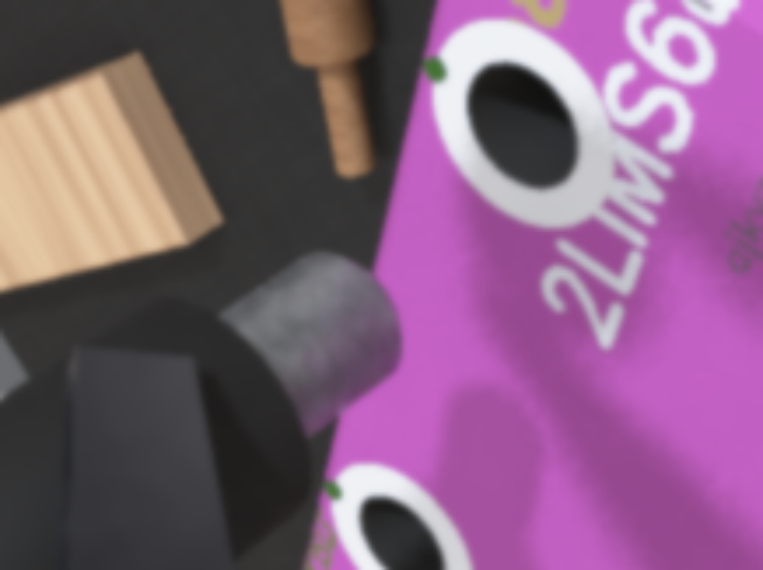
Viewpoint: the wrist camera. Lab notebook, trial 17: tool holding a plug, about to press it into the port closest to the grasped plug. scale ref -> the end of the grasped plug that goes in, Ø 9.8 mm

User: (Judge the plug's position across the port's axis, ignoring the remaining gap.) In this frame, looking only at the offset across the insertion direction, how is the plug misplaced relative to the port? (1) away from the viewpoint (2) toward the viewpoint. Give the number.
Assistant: 1

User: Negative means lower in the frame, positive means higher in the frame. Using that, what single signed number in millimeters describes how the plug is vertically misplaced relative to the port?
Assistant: -4 mm

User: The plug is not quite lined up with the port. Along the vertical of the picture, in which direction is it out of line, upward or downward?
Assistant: Downward
